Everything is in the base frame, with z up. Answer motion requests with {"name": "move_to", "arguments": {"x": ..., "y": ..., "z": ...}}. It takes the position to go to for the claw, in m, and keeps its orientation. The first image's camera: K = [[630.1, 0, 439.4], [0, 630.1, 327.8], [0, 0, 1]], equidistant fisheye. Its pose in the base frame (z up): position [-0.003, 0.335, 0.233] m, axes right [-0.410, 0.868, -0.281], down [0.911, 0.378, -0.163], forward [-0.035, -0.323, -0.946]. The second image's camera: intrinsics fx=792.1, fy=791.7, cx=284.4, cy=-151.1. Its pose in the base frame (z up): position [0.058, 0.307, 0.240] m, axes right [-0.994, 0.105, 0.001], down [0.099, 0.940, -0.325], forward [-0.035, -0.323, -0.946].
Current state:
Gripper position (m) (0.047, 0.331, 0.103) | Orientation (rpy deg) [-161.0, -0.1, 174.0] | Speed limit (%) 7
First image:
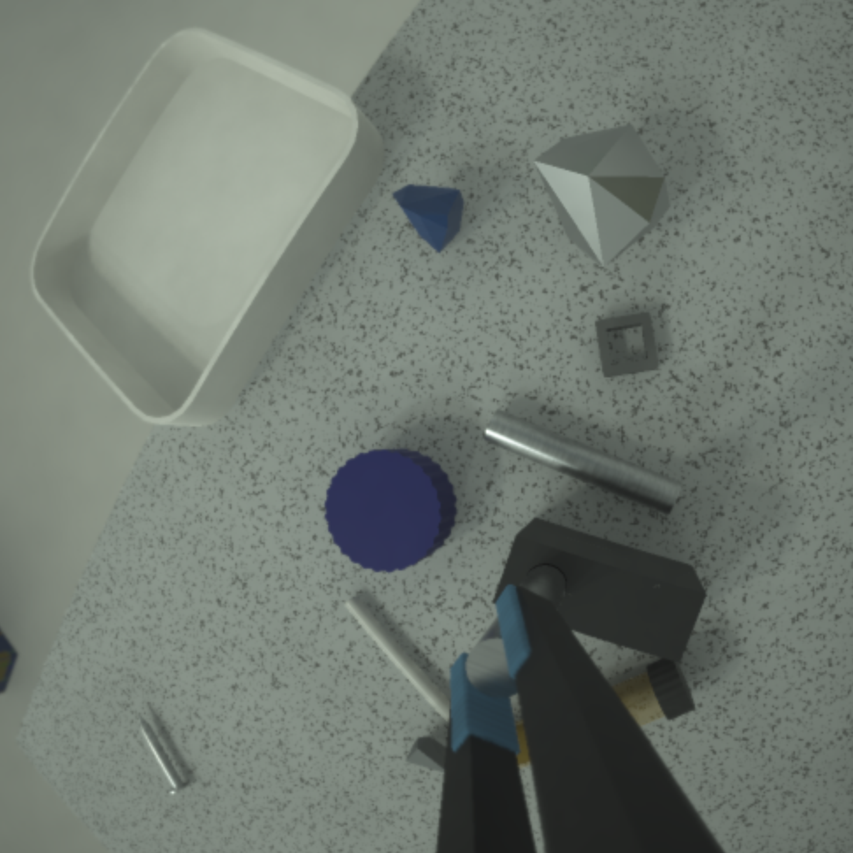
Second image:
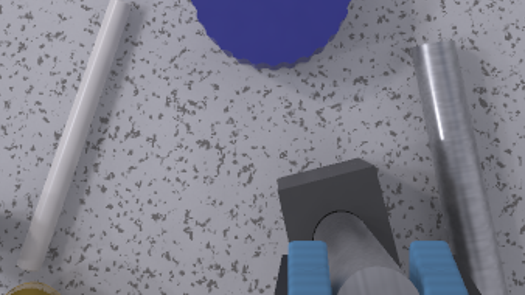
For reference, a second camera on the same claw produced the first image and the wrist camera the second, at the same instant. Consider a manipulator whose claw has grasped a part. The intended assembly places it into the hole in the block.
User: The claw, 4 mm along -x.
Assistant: {"name": "move_to", "arguments": {"x": 0.043, "y": 0.331, "z": 0.103}}

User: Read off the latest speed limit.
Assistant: 7%
